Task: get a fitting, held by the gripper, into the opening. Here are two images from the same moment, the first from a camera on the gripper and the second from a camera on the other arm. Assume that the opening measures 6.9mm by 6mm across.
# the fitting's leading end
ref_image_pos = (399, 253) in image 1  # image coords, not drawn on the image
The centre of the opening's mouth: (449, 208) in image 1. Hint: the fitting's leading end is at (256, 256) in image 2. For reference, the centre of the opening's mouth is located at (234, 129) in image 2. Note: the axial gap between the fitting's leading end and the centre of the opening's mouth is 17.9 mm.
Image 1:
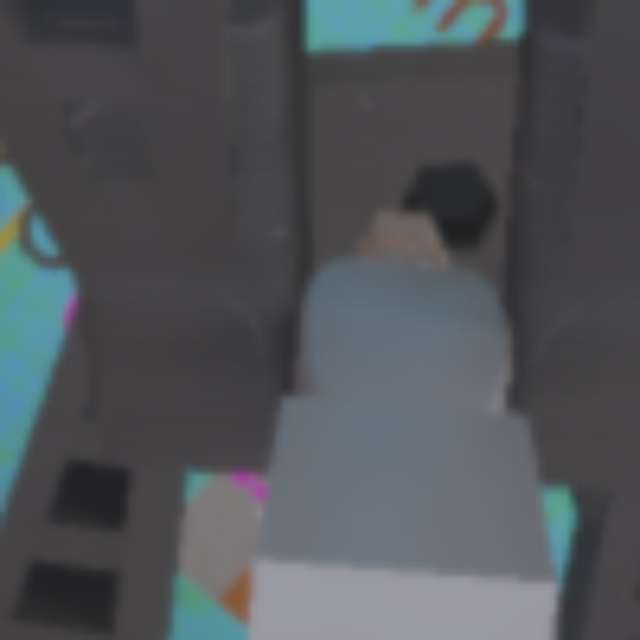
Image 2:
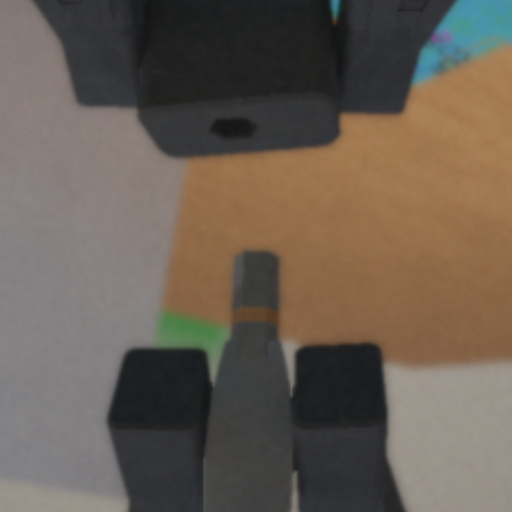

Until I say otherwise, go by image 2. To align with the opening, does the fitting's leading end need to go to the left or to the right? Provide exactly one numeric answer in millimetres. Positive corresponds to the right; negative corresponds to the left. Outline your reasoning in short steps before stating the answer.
Tip at (256, 256), opening at (234, 129)
Gap along the axis ≈ 17.9 mm
Pushed straight in, it lands at (256, 129)
Its miss has a component of 22.4 px to the right
Scale that way ≈ 7.39 px/mm
Offset = 22.4 / 7.39 = 3.0 mm
=> -3.0
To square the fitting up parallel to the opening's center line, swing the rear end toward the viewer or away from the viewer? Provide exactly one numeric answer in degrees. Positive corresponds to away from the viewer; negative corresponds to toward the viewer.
1
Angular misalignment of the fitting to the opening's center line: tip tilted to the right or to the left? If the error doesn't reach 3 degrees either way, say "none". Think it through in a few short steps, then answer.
Tip at (256, 256)
30 mm back along its center line: (249, 495)
If it were straight, that would be at (256, 495)
The difference has a component of 7.0 px to the left
At about 8.64 px/mm, that's 7.0 / 8.64 = 0.8 mm
Its rear end leans asin(0.8 / 30) = 2° that way, so its tip points to the right
=> none
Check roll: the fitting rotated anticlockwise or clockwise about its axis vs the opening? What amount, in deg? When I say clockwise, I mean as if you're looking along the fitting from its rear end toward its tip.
Clockwise, 8 degrees
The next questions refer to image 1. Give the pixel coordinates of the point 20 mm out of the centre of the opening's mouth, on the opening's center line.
(448, 267)
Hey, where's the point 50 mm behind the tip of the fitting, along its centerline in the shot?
(400, 527)
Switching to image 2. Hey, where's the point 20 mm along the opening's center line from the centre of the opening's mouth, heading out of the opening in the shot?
(232, 271)
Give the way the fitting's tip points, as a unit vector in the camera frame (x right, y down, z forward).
[0.04, -0.85, 0.52]
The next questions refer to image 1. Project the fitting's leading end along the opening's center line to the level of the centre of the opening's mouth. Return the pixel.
(405, 202)
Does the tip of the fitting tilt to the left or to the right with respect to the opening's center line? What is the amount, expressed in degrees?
Left, 1 degree
